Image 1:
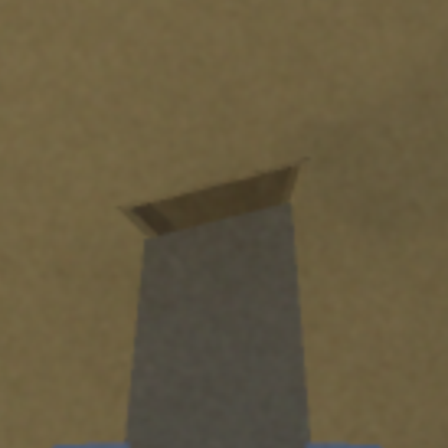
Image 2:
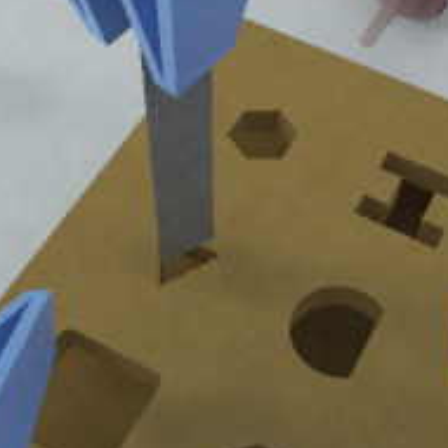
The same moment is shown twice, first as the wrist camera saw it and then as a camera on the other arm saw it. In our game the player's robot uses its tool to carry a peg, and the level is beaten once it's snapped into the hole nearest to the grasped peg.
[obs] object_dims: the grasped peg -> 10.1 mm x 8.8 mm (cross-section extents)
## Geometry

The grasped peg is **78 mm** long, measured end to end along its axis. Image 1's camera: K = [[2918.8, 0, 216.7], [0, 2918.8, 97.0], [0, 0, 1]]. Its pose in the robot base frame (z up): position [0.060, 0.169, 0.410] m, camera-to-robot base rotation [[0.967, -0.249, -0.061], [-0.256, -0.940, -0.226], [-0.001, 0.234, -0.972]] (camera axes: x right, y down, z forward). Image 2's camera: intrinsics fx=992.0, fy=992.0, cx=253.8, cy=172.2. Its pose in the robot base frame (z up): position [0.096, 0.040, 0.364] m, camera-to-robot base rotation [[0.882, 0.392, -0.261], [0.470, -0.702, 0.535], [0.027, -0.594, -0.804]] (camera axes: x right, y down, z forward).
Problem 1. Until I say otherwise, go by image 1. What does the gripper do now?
It's lined up and straight, so slide it straight in.
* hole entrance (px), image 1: x=227, y=235
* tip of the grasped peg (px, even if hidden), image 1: x=229, y=259
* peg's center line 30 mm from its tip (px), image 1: x=229, y=412
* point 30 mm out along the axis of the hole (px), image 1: x=229, y=379
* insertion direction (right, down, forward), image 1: [0.00, -0.23, 0.97]
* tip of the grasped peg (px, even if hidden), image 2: x=179, y=240
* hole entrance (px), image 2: x=181, y=254
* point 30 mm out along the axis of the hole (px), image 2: x=174, y=146
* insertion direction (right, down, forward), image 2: [-0.03, 0.59, 0.80]
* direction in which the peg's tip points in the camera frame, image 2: [-0.02, 0.60, 0.80]
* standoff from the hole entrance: 5 mm
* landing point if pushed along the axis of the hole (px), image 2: x=180, y=255
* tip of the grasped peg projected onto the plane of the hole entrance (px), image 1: x=228, y=239
